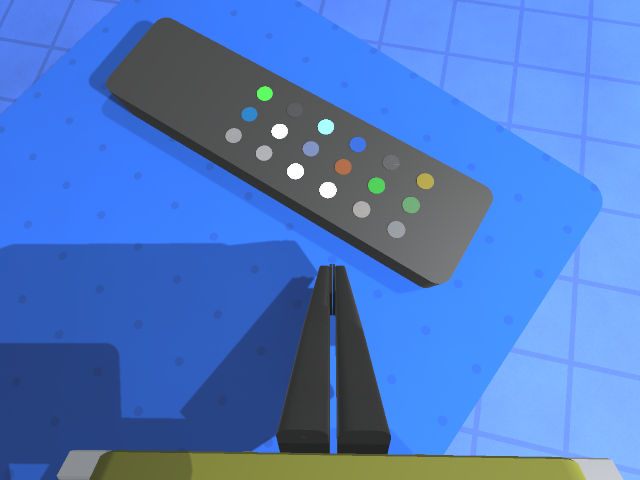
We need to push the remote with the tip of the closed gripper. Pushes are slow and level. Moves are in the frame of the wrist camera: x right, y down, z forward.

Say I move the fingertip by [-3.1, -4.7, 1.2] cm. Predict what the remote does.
It slides along with almost no turn.
